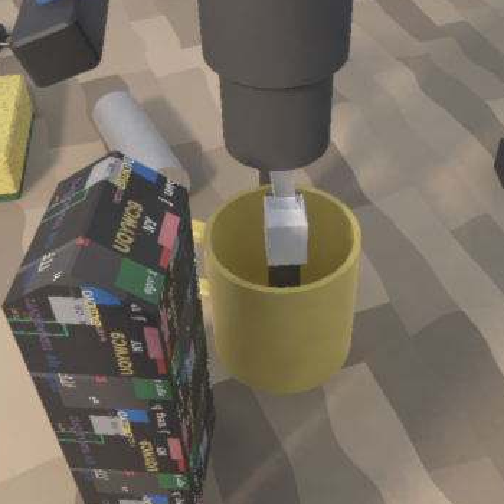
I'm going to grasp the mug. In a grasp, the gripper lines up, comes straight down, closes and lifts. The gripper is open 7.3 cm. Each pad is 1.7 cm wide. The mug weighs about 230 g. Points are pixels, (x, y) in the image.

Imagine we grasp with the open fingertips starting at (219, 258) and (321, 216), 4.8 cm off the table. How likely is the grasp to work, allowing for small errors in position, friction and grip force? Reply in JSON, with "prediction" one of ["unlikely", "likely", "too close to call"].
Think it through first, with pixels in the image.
Way in: a finger hits the mug at (218, 214).
Answer: {"prediction": "unlikely"}
